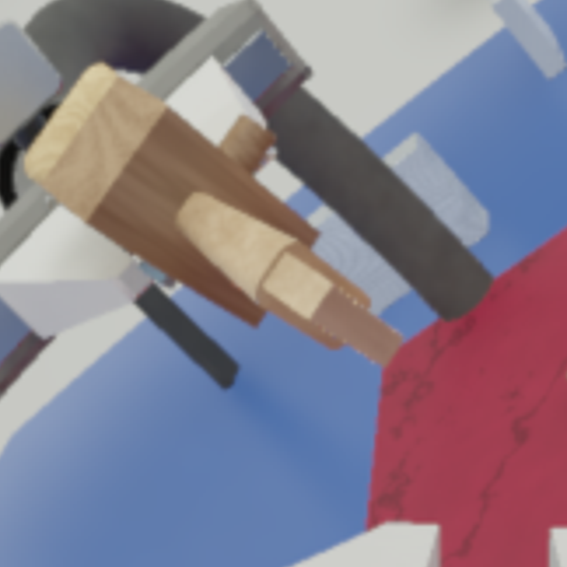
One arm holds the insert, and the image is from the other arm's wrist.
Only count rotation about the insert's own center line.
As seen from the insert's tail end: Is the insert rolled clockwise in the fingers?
yes
